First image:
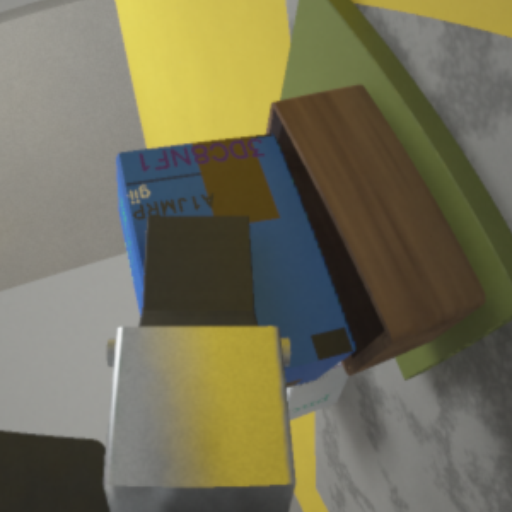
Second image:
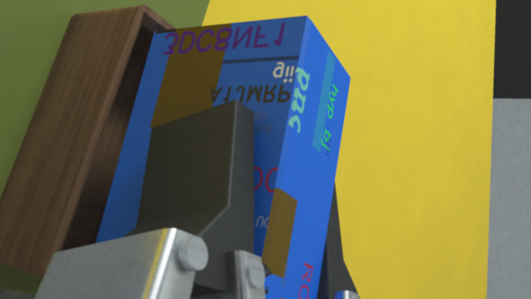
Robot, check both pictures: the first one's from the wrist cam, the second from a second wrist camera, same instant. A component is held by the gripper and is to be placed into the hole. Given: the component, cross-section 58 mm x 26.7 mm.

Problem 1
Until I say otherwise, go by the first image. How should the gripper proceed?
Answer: Tilt the component's tail end 7° down in the image and 4° farther from the camera, pivoting on its leading end. Shift the component 2.7 mm up in the image. Then guide it straight in.
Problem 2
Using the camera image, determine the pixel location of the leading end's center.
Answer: (299, 256)
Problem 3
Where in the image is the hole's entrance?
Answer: (313, 241)
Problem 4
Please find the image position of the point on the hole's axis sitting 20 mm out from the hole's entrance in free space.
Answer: (239, 264)
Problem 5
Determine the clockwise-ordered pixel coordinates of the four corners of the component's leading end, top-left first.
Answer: (276, 137), (355, 347), (318, 375), (256, 191)
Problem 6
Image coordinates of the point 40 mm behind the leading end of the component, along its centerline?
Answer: (140, 286)
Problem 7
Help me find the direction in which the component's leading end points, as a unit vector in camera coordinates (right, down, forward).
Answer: [0.96, -0.17, 0.22]
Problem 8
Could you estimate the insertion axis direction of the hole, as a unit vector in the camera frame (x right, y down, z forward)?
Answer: [0.94, -0.29, 0.16]
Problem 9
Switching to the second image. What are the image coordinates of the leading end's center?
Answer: (156, 166)
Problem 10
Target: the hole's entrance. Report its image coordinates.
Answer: (149, 157)
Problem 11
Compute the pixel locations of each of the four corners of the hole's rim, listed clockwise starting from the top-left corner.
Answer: (147, 23), (215, 75), (151, 285), (62, 264)
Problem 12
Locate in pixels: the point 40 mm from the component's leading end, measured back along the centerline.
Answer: (309, 173)
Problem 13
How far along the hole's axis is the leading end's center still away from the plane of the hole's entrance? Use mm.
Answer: 4.8 mm
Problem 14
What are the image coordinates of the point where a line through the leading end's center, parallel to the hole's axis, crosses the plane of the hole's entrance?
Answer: (142, 164)
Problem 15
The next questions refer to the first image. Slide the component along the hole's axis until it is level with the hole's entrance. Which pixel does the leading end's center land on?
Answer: (316, 251)
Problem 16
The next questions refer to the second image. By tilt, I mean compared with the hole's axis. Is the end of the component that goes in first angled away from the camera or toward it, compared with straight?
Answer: toward
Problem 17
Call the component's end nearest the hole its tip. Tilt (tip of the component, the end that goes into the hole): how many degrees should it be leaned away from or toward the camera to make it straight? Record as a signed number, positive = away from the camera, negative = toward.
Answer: 7°
